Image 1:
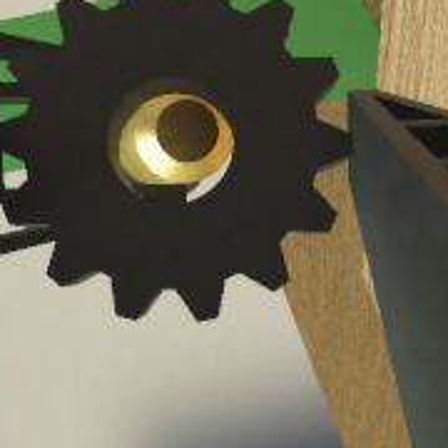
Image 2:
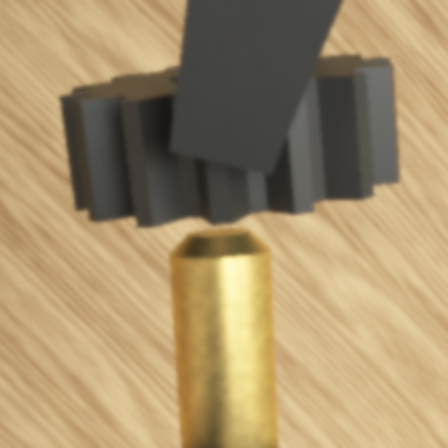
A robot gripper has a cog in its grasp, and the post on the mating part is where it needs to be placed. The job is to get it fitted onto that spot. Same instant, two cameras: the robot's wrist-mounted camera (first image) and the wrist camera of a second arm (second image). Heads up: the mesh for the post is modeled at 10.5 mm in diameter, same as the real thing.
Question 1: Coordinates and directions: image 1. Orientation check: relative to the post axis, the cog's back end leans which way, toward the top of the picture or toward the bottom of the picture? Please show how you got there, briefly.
Leading end at (176, 151)
10 mm back along its center line: (171, 142)
If it were straight, that would be at (185, 147)
The difference has a component of 5.7 px toward the top of the picture
At about 11.11 px/mm, that's 5.7 / 11.11 = 0.5 mm
Its back end leans asin(0.5 / 10) = 3° that way, so its leading end points toward the bottom of the picture
So: up
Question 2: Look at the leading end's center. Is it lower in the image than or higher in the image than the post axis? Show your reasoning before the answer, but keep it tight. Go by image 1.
Leading end at (176, 151), post at (187, 131)
Gap along the axis ≈ 4.8 mm
Pushed straight on, it lands at (172, 152)
Its miss has a component of 21.6 px toward the bottom of the picture
Scale that way ≈ 9.88 px/mm
Offset = 21.6 / 9.88 = 2.2 mm
So: lower
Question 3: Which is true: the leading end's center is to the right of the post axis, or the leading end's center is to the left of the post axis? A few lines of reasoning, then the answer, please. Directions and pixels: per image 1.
Leading end at (176, 151), post at (187, 131)
Gap along the axis ≈ 4.8 mm
Pushed straight on, it lands at (172, 152)
Its miss has a component of 14.2 px left
Scale that way ≈ 9.84 px/mm
Offset = 14.2 / 9.84 = 1.4 mm
So: left
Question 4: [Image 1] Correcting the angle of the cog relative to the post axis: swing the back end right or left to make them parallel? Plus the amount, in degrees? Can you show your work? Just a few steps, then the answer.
Leading end at (176, 151)
10 mm back along its center line: (171, 142)
If it were straight, that would be at (185, 147)
The difference has a component of 14.4 px left
At about 11.06 px/mm, that's 14.4 / 11.06 = 1.3 mm
Its back end leans asin(1.3 / 10) = 7° that way, so its leading end points right
So: 7 degrees right
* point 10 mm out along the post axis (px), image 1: (196, 126)
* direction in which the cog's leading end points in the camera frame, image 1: [-0.04, 0.12, 0.99]
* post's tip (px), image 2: (219, 232)
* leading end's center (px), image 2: (237, 186)
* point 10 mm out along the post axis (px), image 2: (214, 134)
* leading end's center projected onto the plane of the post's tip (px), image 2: (239, 233)
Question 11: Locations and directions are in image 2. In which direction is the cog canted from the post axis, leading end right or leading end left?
right
